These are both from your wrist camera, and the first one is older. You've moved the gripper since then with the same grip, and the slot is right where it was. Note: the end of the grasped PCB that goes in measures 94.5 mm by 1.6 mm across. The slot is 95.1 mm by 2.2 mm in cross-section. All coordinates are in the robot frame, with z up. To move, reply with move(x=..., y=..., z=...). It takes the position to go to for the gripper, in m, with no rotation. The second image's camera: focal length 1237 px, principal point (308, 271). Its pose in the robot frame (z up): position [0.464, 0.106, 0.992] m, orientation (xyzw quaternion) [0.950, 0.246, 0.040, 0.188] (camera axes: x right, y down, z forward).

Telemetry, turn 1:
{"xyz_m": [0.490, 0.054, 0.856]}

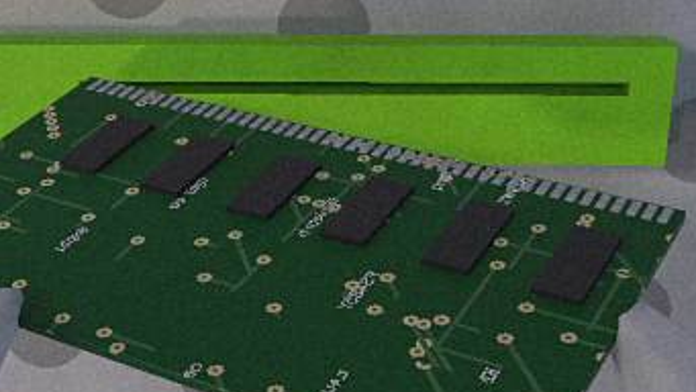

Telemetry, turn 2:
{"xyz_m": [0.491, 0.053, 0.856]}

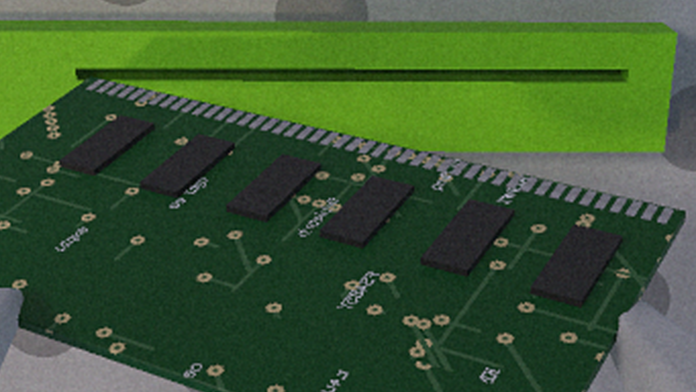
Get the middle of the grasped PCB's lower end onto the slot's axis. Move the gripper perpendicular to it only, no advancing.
move(x=0.491, y=0.053, z=0.856)
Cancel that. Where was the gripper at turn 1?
[0.490, 0.054, 0.856]
